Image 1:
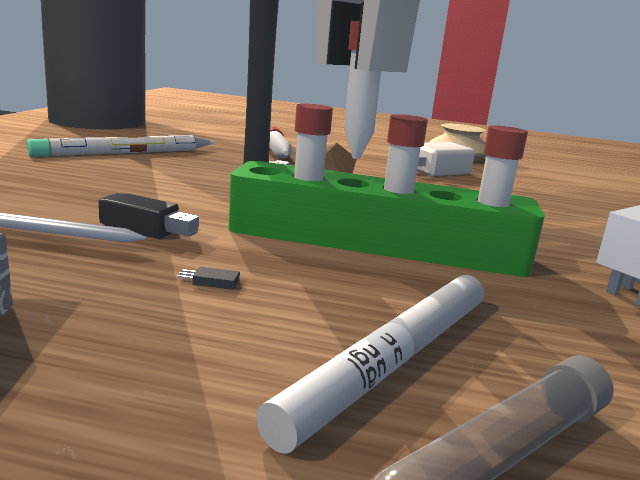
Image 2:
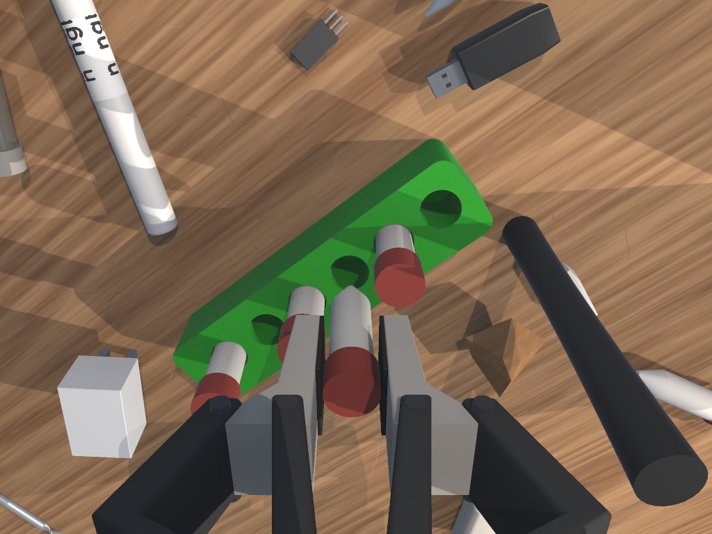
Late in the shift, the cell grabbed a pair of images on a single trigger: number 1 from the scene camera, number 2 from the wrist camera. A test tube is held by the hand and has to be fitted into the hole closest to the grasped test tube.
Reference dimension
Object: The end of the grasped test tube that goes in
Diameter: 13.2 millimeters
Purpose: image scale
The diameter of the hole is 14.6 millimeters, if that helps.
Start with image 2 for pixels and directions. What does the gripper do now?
It's lined up and straight, so push it straight in.
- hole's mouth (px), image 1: x=353, y=182
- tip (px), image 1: x=356, y=158
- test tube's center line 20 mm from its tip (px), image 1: x=361, y=111
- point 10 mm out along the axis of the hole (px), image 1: x=355, y=160
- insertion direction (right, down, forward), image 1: [-0.09, 0.93, 0.34]
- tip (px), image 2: x=350, y=289
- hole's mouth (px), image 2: x=349, y=273
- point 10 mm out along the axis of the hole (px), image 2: x=349, y=286
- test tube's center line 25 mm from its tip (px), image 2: x=351, y=329
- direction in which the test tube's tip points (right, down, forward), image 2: [-0.01, -0.47, 0.88]
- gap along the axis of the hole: 11.1 mm
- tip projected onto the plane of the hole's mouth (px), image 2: x=350, y=274
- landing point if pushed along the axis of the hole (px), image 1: x=353, y=182
